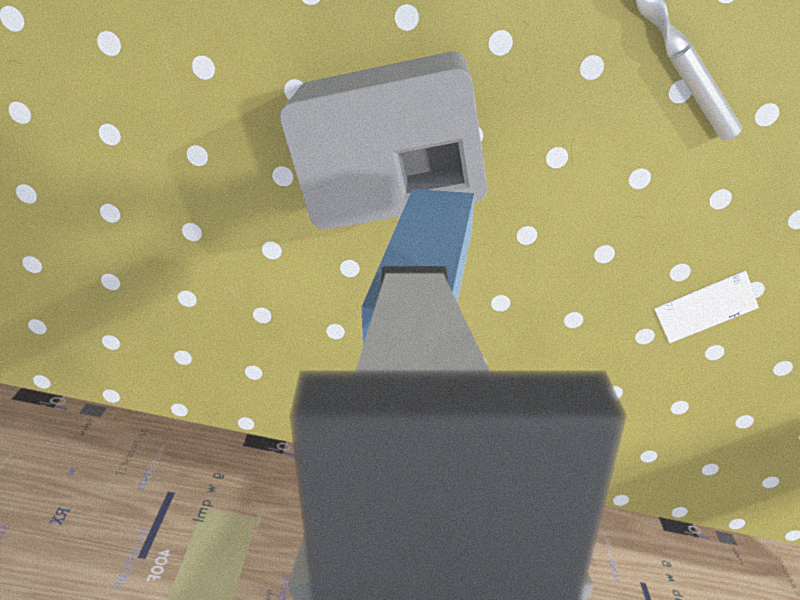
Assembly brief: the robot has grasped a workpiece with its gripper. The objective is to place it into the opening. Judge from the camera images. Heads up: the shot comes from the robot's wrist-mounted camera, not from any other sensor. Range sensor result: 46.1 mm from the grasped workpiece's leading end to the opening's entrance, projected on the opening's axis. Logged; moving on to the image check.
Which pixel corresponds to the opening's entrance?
(431, 169)
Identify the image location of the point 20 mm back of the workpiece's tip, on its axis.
(435, 233)
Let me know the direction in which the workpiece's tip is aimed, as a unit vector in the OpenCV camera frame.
[0.18, -0.54, 0.82]
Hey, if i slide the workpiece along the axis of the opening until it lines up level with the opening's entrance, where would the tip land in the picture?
(440, 169)
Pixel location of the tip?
(442, 209)
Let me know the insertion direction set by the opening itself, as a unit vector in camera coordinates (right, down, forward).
[0.04, -0.52, 0.85]
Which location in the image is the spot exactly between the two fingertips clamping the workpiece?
(413, 306)
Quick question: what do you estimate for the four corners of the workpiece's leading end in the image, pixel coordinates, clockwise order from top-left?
(412, 188), (474, 192), (471, 230), (412, 225)
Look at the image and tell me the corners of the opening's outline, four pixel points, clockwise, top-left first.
(397, 154), (458, 143), (465, 184), (406, 195)
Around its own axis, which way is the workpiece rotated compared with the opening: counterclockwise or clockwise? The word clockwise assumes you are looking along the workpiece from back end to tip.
clockwise
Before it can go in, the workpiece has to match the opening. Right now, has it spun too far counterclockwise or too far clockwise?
clockwise
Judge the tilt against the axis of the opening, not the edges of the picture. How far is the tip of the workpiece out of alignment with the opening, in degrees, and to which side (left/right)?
8.5 degrees, right
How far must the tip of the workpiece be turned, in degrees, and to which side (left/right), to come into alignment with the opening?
8.5 degrees, left
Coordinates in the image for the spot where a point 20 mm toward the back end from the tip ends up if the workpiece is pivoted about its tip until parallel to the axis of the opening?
(443, 231)
